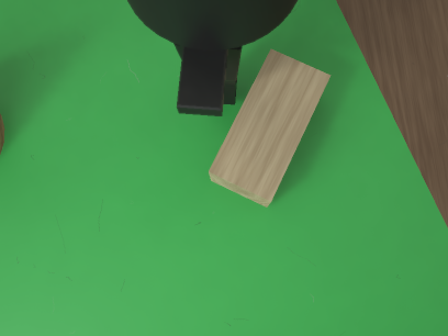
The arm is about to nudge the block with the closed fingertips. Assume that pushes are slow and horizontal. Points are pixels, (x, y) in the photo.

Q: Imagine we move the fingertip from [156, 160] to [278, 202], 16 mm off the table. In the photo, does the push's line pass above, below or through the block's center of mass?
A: Below it

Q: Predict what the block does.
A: It slides, and turns counterclockwise by about 45° (seen from above).
